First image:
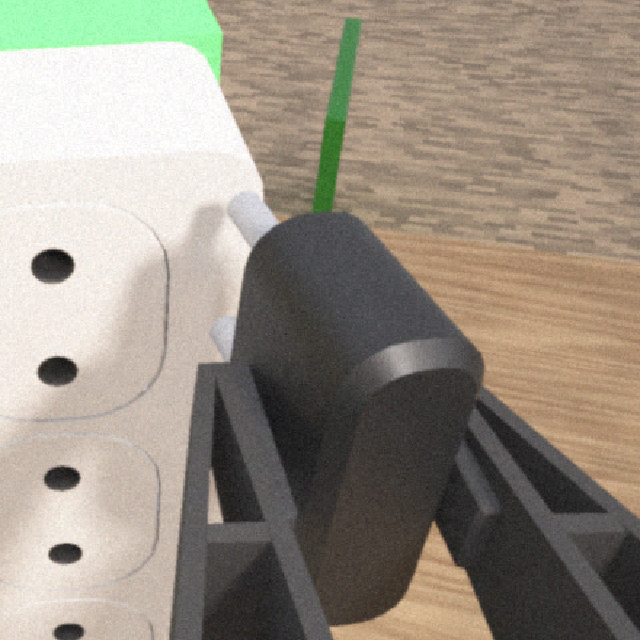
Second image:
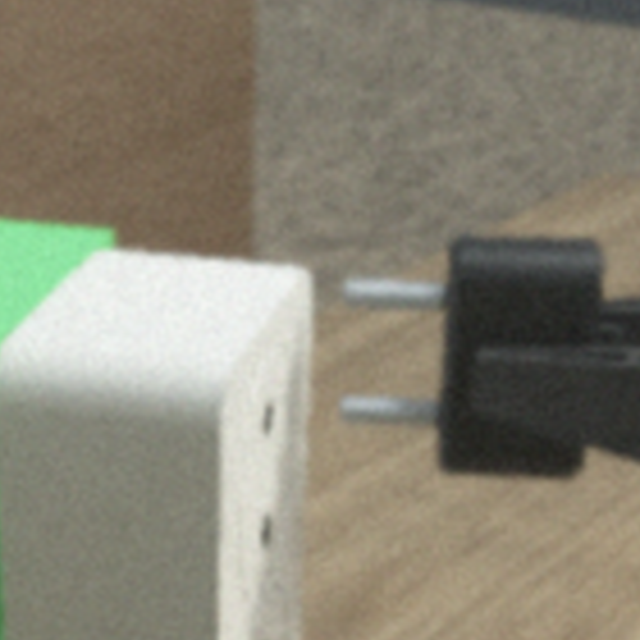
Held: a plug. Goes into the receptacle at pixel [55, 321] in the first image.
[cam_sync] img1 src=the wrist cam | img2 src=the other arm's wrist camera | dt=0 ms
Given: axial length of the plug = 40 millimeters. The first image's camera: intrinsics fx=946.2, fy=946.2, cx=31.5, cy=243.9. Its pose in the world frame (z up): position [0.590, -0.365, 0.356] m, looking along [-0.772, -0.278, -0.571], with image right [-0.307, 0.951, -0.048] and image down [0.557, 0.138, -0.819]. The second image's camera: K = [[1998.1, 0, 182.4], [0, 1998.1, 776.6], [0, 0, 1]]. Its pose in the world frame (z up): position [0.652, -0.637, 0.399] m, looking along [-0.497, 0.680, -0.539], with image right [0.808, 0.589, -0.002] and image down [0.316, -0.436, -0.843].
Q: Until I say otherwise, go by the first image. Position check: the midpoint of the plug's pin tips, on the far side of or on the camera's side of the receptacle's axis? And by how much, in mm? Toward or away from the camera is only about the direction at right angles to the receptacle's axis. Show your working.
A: The first image: leading end at [232, 268], receptacle at [55, 321]
The second image: leading end at [342, 353], receptacle at [267, 475]
Let g be the gap along the axis, d the offset away from the first image's camera, and s the offset to the right in the first image
s ≈ 24.5 mm
In the first image it looks -4.8 mm out along the axis: 0.64 g + 0.76 d - 0.11 s = -4.8
In the second image it looks 9.7 mm out along the axis: 0.98 g + 0.12 d + 0.18 s = 9.7
Solving: g = 6.4 mm, d = -8.2 mm
Final answer: Camera's side, 8.2 mm
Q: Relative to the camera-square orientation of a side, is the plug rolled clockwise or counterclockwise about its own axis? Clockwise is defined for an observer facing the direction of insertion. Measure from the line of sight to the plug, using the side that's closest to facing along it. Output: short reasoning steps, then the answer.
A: Across its leading end, its midline runs from [217, 269] to [248, 266]
Square to the camera, that would run from [218, 276] to [247, 259]
So it's rolled about 32° clockwise
Final answer: Clockwise
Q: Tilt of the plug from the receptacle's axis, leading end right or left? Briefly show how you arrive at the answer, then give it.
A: Leading end at [232, 268]
30 mm back along its center line: [339, 437]
If it were straight, that would be at [294, 444]
The difference has a component of 46.0 px right
At about 10.12 px/mm, that's 46.0 / 10.12 = 4.5 mm
Its back end leans asin(4.5 / 30) = 9° that way, so its leading end points left
Final answer: Left
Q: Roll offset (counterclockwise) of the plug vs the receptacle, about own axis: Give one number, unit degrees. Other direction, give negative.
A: -3
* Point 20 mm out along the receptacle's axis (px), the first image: [63, 425]
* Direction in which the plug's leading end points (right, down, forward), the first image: [-0.19, -0.55, 0.82]
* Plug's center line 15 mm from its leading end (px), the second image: [436, 356]
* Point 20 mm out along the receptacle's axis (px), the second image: [393, 490]
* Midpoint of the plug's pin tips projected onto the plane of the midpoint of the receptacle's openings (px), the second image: [303, 349]
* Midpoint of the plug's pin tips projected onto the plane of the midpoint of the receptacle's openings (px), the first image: [222, 238]
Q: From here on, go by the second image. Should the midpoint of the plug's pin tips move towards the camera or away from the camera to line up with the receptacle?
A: Towards
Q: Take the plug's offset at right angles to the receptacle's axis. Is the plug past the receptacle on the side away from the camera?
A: Yes
